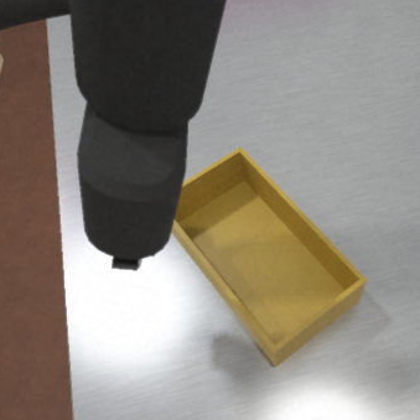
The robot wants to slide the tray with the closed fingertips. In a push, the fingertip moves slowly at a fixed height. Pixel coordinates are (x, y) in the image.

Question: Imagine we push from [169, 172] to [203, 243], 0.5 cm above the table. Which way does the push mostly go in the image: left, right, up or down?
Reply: down

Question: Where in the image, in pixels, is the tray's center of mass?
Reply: [258, 254]

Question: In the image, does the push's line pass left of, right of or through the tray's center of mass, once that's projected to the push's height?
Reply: Left of it

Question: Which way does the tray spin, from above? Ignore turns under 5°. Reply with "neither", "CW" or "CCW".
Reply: CCW
